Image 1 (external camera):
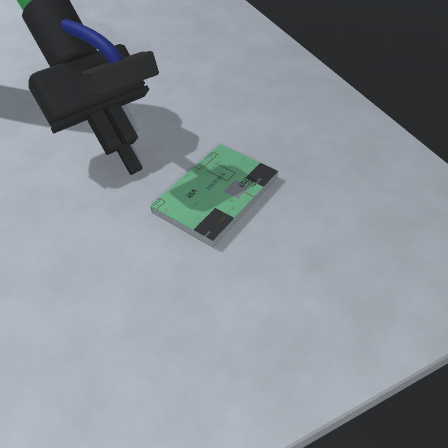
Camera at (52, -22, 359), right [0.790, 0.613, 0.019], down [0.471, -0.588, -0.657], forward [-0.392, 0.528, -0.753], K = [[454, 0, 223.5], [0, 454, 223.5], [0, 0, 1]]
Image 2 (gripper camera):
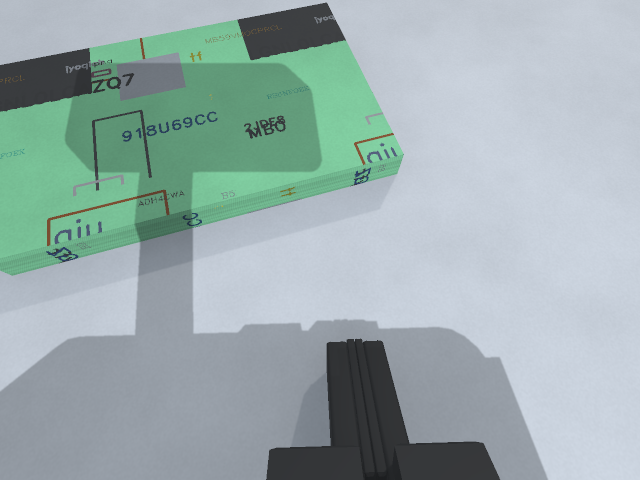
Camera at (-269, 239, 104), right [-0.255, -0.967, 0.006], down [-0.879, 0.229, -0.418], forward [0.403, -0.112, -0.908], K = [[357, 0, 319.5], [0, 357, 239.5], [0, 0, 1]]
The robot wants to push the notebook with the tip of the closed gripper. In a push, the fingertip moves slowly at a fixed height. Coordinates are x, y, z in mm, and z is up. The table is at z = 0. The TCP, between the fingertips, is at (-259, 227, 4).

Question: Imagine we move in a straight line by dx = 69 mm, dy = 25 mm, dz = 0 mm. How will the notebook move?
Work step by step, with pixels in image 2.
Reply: The push goes from (353, 352) to (224, 167).
In image 2, it goes mostly up.
The center of mass is at (193, 118).
The push's line passes through the center of mass.
Pushing up, through the center of mass, slides it with almost no turn.
Answer: It slides along with almost no turn.

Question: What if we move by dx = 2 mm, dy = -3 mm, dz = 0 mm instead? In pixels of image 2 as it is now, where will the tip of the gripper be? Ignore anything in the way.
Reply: (361, 341)

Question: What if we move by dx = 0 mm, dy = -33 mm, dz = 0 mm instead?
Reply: (468, 320)

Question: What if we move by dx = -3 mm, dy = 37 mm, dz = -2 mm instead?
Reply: (219, 404)
